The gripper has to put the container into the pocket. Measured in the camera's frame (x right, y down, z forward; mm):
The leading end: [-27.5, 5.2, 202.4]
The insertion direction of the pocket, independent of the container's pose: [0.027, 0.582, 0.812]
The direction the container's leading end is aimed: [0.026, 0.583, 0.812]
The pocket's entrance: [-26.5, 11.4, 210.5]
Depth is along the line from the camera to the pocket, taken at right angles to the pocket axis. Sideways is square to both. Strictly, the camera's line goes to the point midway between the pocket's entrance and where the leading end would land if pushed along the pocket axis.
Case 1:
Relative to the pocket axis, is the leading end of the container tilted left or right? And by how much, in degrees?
0.1° left

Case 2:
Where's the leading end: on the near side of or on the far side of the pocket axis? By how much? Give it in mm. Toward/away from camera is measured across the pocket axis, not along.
0.5 mm to the far side

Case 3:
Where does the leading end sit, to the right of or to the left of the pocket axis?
Left
